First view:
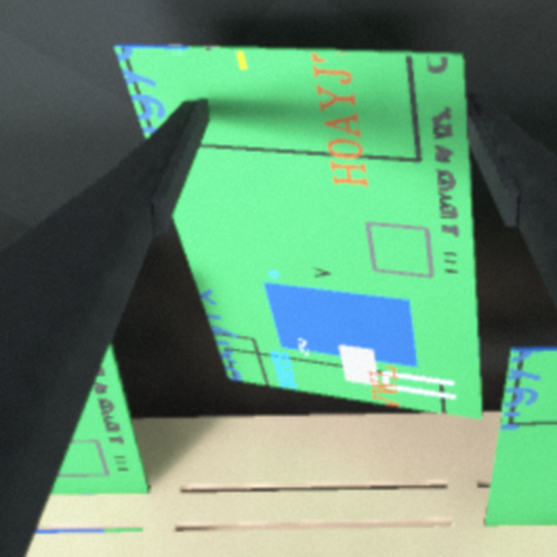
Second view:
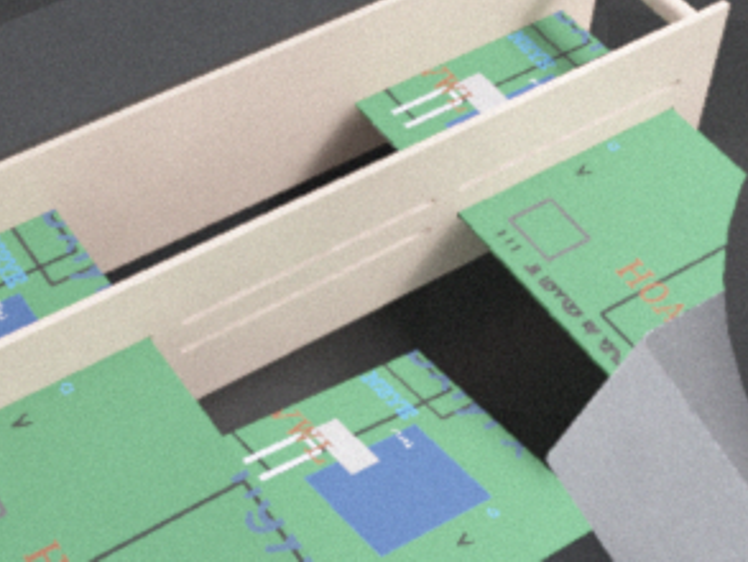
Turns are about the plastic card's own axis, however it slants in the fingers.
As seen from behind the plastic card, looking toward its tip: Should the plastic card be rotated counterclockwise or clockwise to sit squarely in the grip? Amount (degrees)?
16° counterclockwise
